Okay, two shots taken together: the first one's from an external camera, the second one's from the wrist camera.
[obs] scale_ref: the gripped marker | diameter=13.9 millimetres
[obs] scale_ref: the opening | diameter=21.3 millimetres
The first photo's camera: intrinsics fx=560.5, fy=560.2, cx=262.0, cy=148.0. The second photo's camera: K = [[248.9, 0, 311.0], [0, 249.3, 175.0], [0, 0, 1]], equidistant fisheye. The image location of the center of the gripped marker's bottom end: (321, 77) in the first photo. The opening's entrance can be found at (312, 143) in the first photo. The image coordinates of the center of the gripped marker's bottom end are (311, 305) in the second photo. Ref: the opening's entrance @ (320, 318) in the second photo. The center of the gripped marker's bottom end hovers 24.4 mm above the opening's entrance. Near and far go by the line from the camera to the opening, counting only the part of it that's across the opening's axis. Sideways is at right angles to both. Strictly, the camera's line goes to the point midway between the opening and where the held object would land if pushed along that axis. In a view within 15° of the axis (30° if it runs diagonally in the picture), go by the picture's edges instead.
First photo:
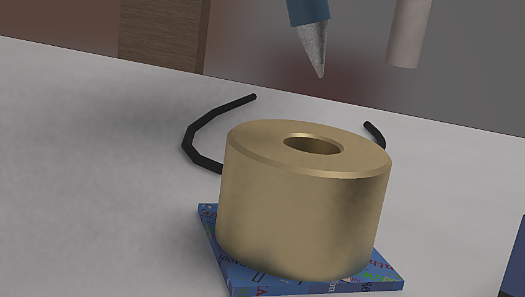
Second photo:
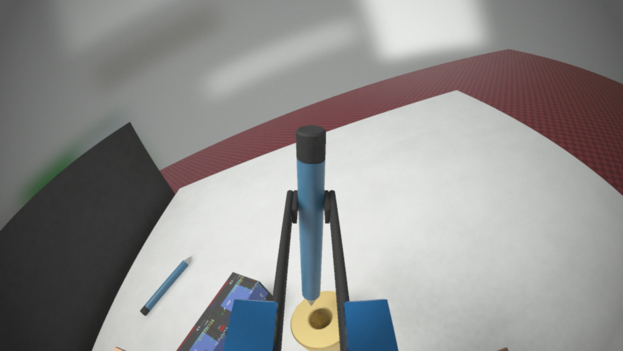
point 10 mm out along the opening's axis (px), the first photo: (316, 116)
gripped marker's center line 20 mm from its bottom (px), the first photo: (310, 20)
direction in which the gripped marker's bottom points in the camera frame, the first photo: [0.21, 0.95, 0.24]
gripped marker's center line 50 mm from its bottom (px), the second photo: (311, 268)
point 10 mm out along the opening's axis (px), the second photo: (316, 313)
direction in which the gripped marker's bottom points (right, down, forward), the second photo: [0.00, 0.87, 0.50]
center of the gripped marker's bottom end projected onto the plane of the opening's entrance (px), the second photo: (320, 317)
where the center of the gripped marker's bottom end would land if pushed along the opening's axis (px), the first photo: (309, 143)
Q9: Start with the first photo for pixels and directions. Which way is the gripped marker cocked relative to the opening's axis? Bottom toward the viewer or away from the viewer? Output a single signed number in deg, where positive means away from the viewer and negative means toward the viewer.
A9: -2
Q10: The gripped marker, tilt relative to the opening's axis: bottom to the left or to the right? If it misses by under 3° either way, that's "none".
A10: right
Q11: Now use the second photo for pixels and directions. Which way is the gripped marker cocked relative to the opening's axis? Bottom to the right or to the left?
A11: left
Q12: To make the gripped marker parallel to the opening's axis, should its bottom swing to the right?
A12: yes
